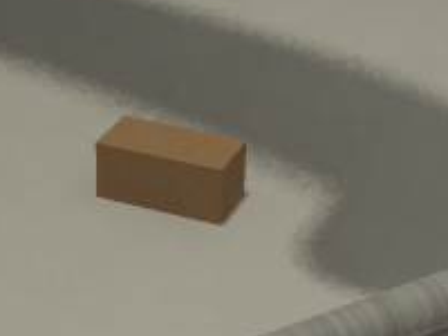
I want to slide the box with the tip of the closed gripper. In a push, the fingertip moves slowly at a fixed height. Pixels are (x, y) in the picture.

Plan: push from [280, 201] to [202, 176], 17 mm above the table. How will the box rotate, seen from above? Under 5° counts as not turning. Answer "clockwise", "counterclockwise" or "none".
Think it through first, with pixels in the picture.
In the picture, it goes mostly left.
The center of mass is at [170, 169].
The push's line passes through the center of mass.
Pushing left, through the center of mass, slides it with almost no turn.
Answer: none
